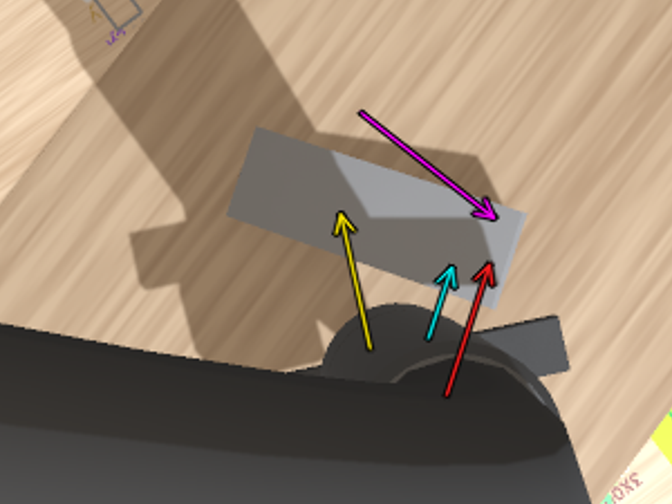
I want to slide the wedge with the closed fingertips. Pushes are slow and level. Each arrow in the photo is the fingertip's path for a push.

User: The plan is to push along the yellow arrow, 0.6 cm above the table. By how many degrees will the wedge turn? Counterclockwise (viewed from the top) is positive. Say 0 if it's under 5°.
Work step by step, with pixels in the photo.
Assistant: The push goes from (370, 348) to (341, 214).
In the photo, it goes mostly up.
The center of mass is at (405, 226).
The push's line passes left of the center of mass.
Pushing up, left of the center of mass, turns it clockwise.
Answer: -26
